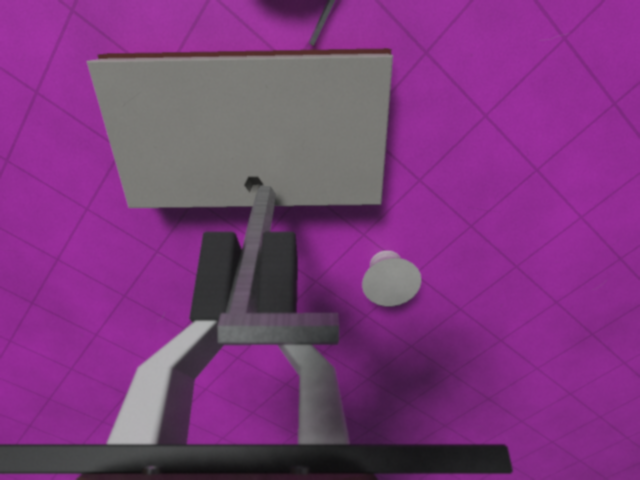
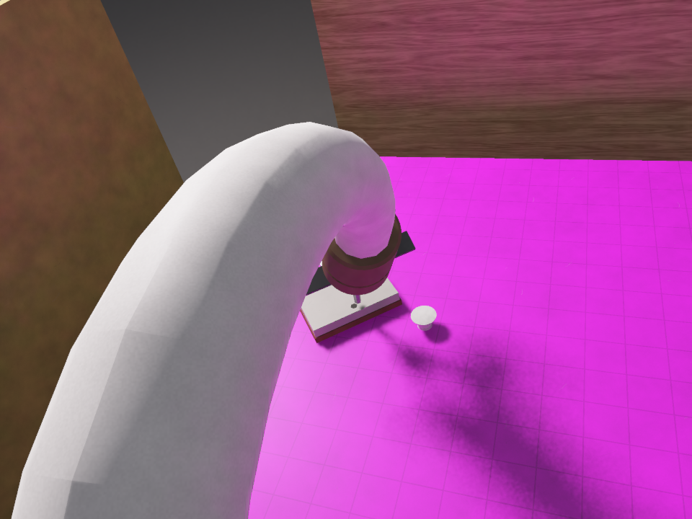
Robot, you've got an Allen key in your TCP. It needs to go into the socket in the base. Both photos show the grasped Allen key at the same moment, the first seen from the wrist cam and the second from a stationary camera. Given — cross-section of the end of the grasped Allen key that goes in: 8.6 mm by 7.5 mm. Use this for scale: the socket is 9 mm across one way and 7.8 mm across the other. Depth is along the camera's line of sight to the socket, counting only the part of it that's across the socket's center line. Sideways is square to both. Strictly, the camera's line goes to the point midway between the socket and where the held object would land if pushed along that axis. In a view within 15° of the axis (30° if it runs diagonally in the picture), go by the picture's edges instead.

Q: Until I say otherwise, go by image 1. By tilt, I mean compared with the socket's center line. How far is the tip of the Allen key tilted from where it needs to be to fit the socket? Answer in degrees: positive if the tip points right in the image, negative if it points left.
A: -2°
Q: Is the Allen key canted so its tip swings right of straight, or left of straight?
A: Left
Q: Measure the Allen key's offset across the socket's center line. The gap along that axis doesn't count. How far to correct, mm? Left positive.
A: 6.0 mm
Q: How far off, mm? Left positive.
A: -6.0 mm
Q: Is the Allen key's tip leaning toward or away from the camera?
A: It's leaning toward the camera.
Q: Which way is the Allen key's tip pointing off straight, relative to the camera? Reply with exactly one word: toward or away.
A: toward
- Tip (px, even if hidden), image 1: (266, 193)
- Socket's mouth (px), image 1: (254, 185)
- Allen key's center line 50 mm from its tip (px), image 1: (250, 267)
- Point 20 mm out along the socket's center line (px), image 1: (246, 203)
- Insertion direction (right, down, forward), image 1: [0.00, -0.49, 0.87]
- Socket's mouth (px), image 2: (353, 306)
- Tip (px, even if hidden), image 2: (357, 301)
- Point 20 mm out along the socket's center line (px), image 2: (351, 294)
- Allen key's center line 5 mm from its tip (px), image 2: (357, 298)
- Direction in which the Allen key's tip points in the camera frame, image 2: [0.14, 0.67, 0.73]
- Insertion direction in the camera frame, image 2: [0.18, 0.73, 0.66]
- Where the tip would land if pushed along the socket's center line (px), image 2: (358, 304)
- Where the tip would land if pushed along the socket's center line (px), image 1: (267, 187)
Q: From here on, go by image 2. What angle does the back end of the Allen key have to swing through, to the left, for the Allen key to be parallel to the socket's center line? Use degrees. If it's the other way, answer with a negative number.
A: 2
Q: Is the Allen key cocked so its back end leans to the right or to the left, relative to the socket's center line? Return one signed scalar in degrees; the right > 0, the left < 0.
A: 2
